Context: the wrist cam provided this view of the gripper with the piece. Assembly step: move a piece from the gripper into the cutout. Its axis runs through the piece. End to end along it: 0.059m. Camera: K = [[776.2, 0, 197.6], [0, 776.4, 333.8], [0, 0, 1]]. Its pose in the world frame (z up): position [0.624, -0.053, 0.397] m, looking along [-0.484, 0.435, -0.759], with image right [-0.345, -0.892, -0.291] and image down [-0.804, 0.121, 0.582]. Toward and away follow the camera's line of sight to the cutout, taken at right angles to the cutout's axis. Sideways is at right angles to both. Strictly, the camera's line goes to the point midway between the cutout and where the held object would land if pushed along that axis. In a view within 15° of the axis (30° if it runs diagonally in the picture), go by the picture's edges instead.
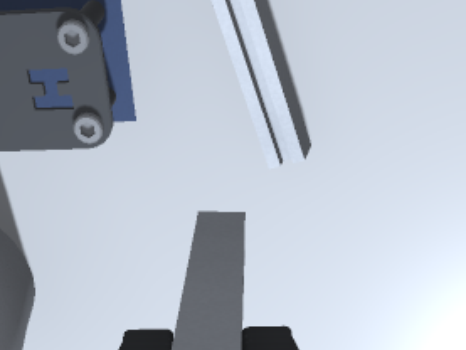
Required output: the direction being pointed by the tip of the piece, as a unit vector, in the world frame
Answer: [-0.07, 0.27, -0.96]
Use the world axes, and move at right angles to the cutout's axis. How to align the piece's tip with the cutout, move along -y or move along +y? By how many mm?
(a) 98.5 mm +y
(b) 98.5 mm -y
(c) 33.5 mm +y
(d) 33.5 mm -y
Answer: c
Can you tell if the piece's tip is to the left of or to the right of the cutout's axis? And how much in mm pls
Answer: Right, 43.9 mm
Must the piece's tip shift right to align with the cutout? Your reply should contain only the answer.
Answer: No
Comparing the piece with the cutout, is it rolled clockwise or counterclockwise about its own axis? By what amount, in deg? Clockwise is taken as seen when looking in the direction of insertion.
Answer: Clockwise, 2.9°
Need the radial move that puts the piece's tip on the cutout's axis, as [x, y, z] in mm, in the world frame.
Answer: [27.6, 33.5, 7.9]
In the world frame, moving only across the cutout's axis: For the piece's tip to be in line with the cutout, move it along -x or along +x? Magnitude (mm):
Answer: +x, 27.6 mm
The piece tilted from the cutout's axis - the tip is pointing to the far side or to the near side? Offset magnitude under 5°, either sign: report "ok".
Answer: Far side
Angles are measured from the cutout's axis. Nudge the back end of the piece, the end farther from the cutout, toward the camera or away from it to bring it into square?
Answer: Away from it
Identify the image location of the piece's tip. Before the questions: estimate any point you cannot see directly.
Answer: [221, 233]
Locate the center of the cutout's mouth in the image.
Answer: [50, 89]
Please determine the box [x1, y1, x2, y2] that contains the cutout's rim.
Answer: [26, 68, 73, 110]
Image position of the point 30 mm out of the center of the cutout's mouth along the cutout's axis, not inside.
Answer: [11, 142]
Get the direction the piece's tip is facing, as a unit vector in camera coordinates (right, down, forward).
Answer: [0.06, -0.47, 0.88]
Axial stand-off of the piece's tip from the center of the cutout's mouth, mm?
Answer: 37.5 mm
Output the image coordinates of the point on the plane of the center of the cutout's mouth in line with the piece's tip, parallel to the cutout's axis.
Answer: [234, 154]
